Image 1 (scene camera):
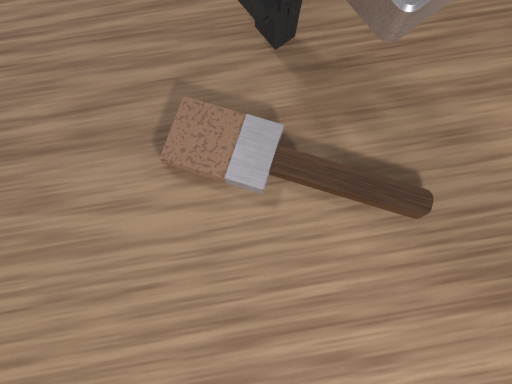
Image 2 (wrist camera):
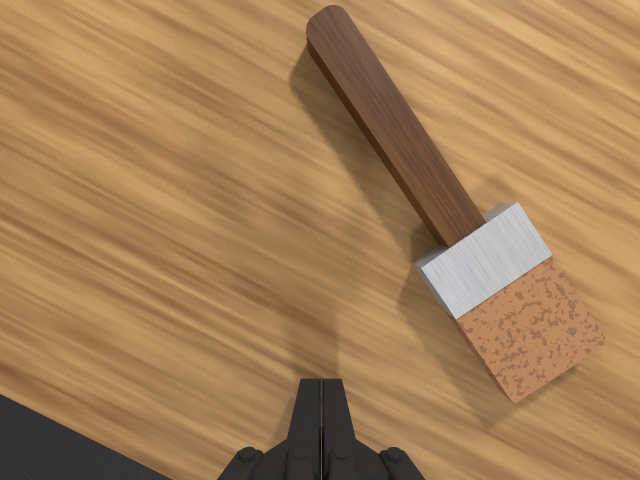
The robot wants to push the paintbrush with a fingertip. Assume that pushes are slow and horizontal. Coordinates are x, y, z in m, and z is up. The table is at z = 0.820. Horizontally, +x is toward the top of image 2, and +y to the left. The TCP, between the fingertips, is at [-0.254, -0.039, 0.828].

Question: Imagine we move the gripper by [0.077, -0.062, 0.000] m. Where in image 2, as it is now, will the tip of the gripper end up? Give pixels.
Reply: [468, 228]

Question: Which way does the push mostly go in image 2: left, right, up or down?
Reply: up

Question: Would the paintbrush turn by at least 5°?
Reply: No.

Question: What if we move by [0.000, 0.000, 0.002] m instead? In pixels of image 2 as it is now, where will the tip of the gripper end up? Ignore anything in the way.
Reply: [321, 408]

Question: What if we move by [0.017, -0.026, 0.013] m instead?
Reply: [388, 384]
